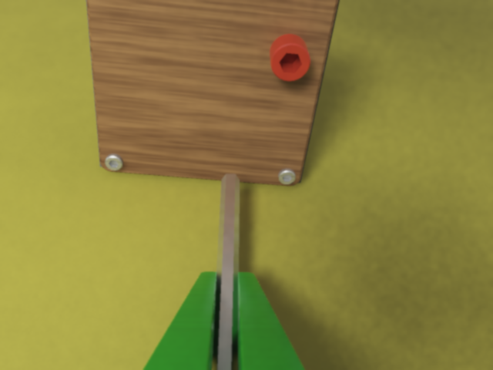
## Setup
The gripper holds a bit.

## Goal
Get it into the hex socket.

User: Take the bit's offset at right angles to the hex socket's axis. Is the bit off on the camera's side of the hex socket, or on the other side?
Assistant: the other side
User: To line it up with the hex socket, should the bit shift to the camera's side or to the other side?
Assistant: the camera's side
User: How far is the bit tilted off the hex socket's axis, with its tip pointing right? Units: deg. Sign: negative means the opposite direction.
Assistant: 1
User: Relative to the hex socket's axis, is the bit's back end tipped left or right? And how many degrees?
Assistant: 1° left
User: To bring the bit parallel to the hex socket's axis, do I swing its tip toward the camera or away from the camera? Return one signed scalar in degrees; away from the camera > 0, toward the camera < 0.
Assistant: 5
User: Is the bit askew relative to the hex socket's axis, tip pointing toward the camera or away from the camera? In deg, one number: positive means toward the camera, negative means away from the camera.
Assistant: 5
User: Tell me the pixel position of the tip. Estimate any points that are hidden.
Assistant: (230, 179)
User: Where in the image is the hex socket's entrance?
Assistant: (290, 63)
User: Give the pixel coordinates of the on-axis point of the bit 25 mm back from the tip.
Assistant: (228, 234)
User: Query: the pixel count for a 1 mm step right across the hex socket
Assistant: 3.4
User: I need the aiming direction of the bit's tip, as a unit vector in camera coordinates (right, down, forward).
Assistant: [0.00, -0.66, 0.75]
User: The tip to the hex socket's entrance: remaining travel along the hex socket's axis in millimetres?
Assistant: 6.7 mm
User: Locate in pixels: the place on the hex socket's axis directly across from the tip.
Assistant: (292, 72)
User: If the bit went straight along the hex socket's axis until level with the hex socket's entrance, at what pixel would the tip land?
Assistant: (230, 167)
